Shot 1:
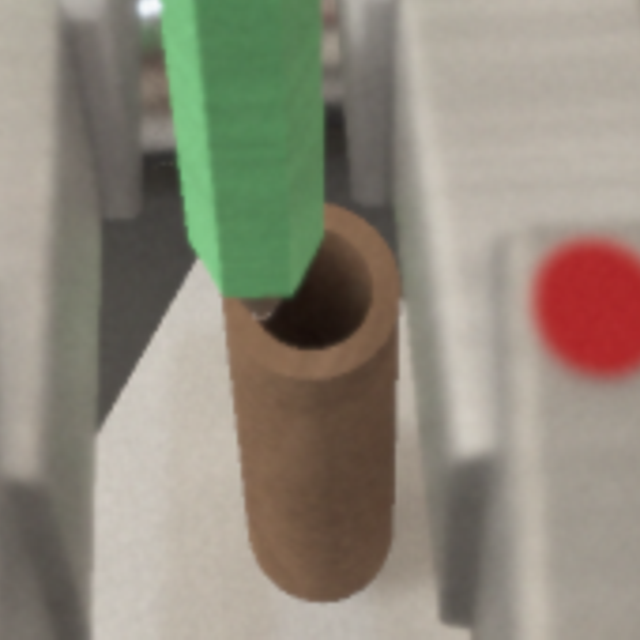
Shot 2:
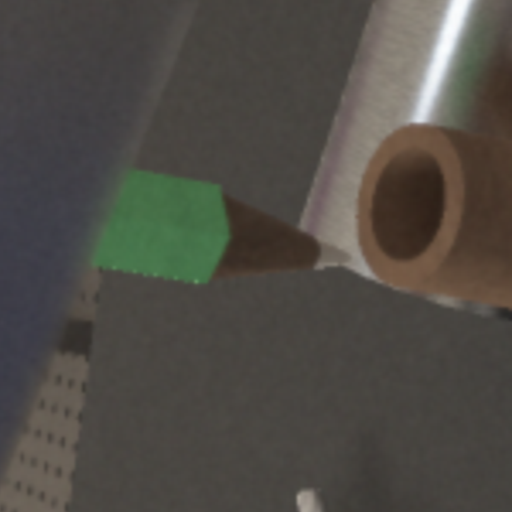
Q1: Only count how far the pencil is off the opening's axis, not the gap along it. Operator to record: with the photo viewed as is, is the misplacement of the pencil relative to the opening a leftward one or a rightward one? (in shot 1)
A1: Leftward

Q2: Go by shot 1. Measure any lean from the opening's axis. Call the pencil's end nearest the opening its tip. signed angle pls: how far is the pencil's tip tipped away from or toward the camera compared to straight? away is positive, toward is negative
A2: +3.1°

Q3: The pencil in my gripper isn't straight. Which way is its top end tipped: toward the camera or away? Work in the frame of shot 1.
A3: Toward the camera.

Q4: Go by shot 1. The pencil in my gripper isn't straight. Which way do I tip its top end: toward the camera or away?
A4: Away from the camera.

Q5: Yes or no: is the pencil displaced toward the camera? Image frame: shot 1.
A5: Yes

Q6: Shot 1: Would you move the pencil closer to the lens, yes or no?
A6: No

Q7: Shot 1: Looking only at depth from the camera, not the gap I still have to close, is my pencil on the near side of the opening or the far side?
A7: It's on the near side.
